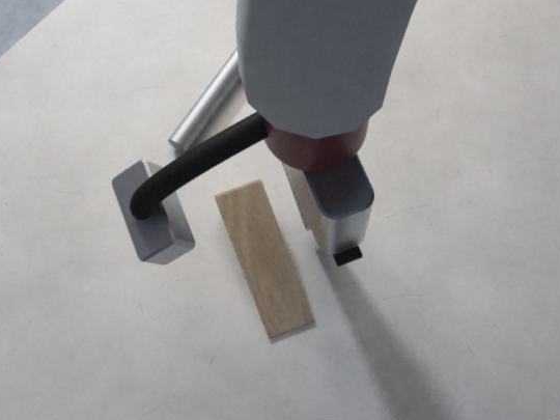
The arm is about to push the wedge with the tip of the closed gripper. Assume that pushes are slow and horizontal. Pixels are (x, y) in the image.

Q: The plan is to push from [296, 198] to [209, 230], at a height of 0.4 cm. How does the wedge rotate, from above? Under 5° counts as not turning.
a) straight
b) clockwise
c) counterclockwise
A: c
